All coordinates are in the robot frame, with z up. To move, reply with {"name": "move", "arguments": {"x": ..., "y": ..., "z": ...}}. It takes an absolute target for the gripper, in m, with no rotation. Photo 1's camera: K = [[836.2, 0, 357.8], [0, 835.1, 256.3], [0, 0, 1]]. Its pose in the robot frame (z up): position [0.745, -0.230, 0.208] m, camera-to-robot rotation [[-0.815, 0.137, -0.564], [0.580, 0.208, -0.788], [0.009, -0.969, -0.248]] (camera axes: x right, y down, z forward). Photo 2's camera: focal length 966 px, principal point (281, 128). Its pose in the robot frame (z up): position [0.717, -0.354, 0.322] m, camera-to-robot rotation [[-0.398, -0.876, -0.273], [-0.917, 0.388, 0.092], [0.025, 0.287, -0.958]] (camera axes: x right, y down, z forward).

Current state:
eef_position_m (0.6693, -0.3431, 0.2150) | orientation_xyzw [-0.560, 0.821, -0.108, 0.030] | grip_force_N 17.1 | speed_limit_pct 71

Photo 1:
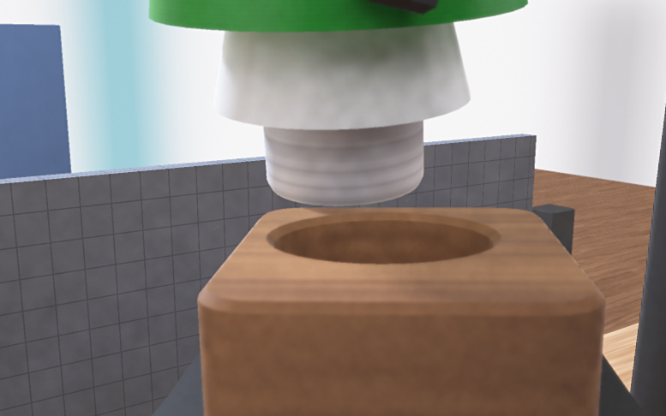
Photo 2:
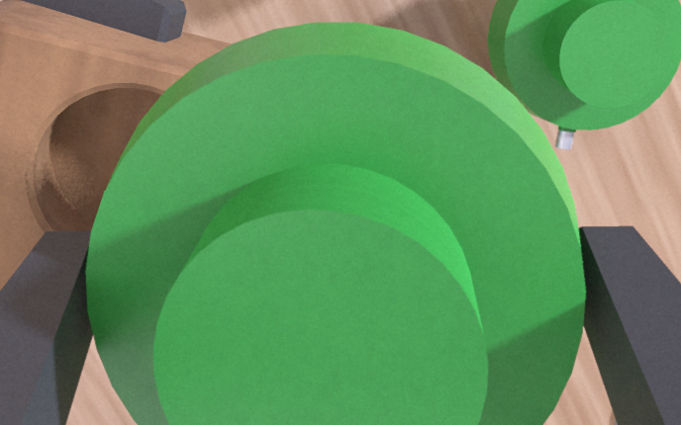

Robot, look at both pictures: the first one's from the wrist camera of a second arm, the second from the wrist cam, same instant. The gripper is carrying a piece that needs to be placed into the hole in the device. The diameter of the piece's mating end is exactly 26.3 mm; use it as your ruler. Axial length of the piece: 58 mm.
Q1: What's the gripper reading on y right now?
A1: -0.3431
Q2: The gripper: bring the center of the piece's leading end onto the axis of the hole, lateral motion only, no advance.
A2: {"name": "move", "arguments": {"x": 0.6837, "y": -0.3135, "z": 0.2152}}
